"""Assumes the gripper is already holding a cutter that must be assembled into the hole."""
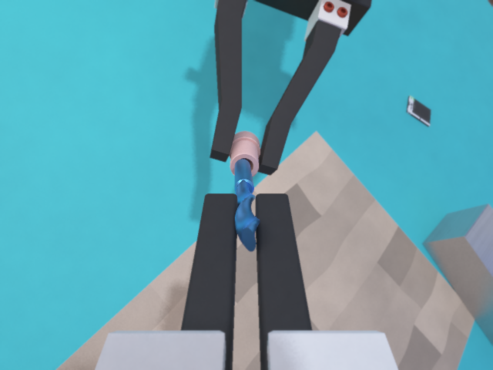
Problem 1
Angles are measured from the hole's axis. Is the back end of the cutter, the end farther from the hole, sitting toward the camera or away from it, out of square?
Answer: Toward the camera

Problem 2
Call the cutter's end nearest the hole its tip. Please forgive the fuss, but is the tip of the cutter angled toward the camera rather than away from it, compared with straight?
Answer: No

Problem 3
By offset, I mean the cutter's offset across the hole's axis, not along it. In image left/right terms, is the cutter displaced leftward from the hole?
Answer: Yes

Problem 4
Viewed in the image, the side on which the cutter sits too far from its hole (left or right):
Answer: Left

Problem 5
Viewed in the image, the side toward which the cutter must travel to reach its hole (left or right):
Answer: Right

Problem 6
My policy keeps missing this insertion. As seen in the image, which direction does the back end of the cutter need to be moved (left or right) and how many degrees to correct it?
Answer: Left, 2 degrees

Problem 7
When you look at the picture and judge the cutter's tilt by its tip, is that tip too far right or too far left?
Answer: The tip is too far left.

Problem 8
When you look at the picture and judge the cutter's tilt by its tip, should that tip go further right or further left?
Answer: The tip should go further right.

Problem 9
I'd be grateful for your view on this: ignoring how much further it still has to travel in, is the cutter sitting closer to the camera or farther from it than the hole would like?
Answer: closer

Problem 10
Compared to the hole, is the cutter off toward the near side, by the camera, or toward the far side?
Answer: Toward the near side, 1.2 mm.
